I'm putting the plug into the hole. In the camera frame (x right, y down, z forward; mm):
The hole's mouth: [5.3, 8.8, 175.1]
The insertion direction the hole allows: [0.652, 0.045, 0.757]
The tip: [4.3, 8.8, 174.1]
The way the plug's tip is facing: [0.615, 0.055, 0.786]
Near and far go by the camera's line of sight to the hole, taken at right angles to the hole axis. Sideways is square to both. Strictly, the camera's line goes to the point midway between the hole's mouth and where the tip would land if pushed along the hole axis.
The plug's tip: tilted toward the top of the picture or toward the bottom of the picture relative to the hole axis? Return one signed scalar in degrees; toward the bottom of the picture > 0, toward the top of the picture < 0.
1

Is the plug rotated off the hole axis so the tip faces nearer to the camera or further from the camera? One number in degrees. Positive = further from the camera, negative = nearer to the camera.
3

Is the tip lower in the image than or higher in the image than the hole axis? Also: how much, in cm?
lower, 0.01 cm
